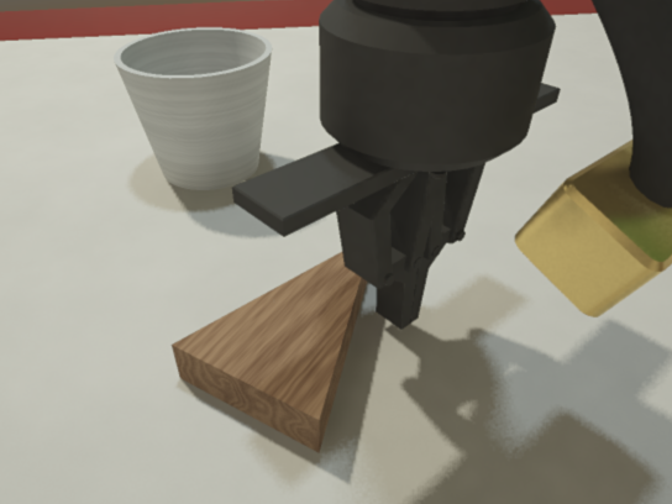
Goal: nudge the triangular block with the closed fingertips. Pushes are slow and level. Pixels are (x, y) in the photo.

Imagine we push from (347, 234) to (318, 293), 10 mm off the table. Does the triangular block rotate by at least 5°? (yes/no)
yes
